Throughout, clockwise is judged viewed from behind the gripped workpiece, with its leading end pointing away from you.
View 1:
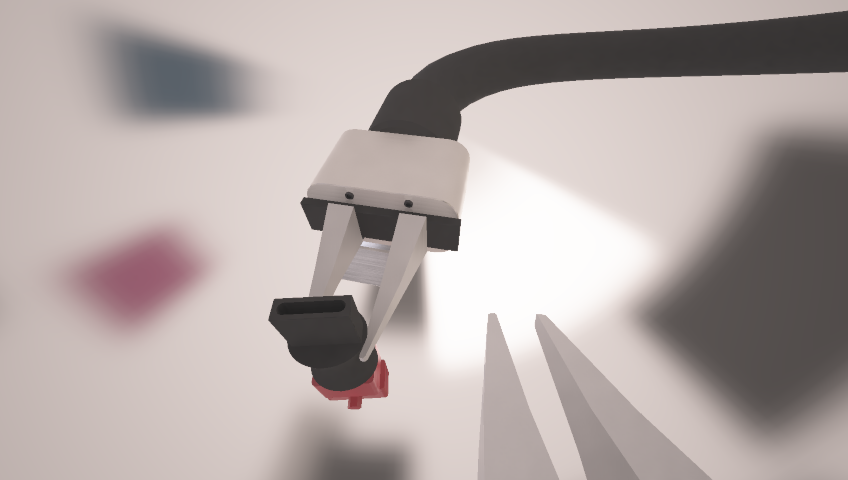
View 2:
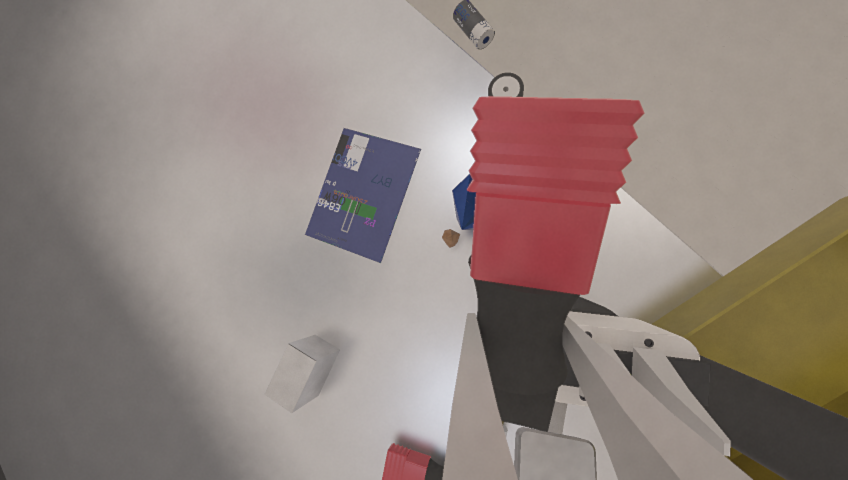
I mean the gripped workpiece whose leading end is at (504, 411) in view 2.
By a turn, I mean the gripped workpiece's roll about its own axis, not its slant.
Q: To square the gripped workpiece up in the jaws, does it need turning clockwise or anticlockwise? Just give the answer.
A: anticlockwise

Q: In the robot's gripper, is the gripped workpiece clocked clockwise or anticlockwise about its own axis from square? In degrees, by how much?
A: clockwise, 14.1°

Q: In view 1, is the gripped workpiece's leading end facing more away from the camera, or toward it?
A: toward
